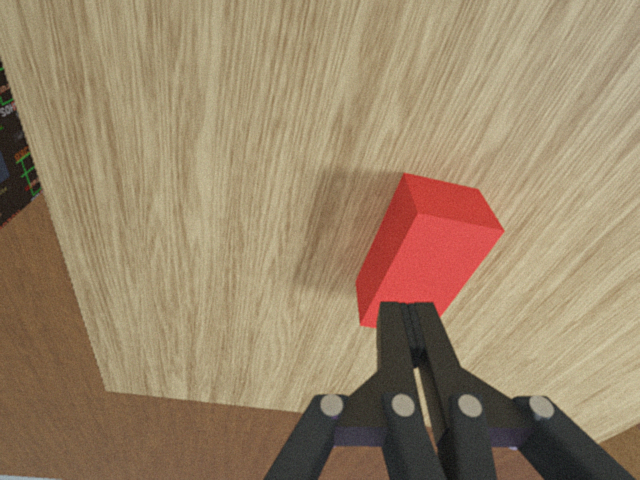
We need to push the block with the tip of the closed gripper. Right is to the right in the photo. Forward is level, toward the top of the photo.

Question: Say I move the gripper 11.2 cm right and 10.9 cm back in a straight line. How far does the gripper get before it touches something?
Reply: All the way
